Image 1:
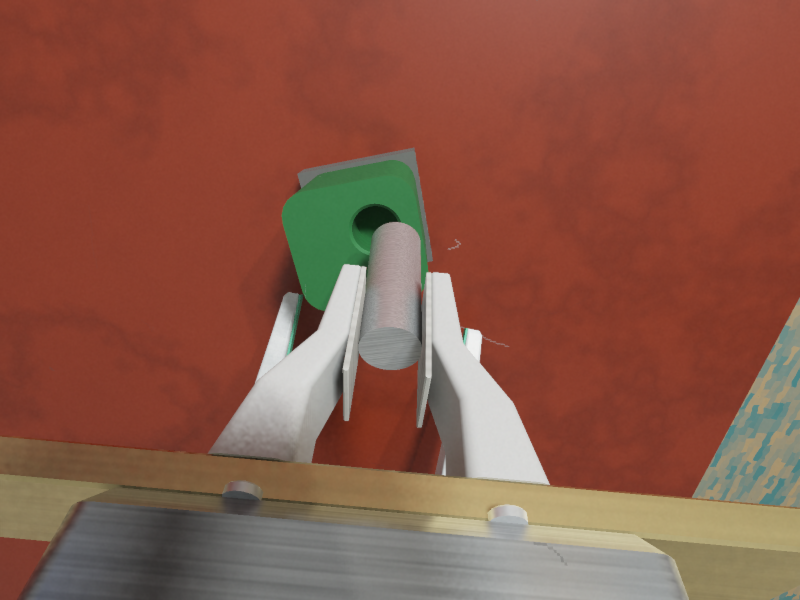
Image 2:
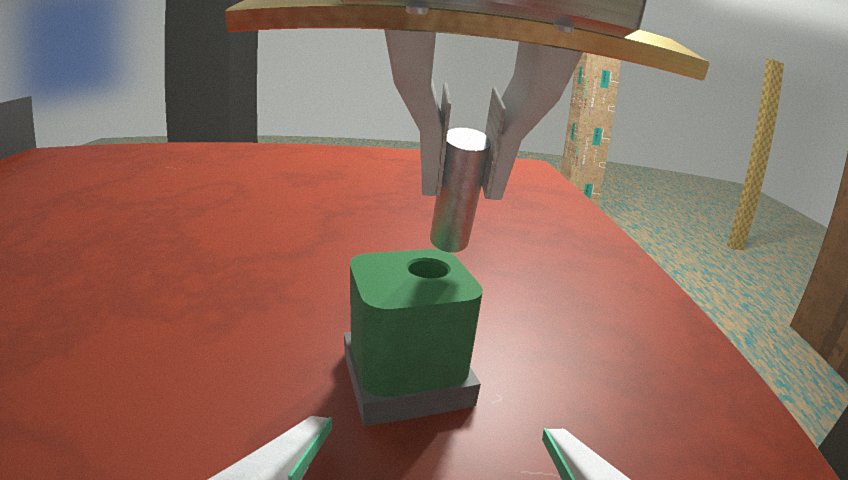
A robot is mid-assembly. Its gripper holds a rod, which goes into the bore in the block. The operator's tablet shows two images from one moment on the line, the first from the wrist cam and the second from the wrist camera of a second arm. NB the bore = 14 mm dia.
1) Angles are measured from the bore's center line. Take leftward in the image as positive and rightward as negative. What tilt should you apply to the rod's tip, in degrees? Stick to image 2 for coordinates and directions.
-3°
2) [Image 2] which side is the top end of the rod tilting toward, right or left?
right
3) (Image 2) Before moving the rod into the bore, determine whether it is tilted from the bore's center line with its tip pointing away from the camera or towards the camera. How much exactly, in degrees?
Away, 18°
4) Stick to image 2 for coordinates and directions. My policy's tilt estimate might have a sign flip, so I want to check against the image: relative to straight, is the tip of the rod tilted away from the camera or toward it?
The tip is tilted away from the camera.
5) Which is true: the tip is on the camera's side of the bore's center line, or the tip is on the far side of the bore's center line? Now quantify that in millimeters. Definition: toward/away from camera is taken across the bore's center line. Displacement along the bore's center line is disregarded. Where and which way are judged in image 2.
Far side, 0.8 mm
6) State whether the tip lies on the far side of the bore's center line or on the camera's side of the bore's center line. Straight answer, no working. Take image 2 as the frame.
Far side
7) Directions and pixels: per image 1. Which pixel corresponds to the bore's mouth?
(375, 230)
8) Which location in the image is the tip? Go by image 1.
(395, 243)
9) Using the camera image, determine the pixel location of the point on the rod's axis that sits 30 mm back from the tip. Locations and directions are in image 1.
(391, 321)
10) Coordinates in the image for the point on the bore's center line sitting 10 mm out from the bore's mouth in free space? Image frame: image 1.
(372, 240)
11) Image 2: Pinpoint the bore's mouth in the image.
(428, 267)
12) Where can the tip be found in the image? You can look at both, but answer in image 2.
(449, 239)
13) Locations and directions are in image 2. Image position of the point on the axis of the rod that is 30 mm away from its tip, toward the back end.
(463, 162)
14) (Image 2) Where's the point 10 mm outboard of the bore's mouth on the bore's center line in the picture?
(430, 241)
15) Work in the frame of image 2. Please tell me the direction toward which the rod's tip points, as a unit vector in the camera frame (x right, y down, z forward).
[-0.10, 0.75, 0.65]
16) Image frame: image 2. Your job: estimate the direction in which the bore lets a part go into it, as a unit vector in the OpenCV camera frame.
[-0.07, 0.92, 0.38]
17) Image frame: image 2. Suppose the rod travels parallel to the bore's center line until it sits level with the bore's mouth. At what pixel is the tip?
(446, 268)
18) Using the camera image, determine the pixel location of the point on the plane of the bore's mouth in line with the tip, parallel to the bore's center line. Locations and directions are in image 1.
(397, 232)
